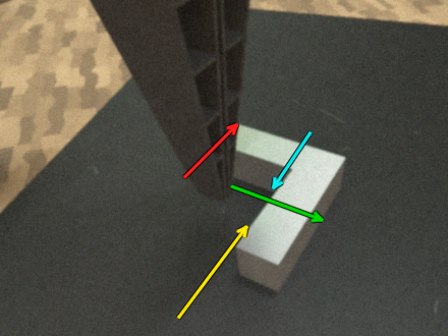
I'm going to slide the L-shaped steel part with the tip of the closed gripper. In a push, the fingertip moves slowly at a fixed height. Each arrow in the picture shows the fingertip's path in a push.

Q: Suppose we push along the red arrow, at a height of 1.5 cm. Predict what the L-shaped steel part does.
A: It slides, and turns clockwise by about 30° (seen from above).
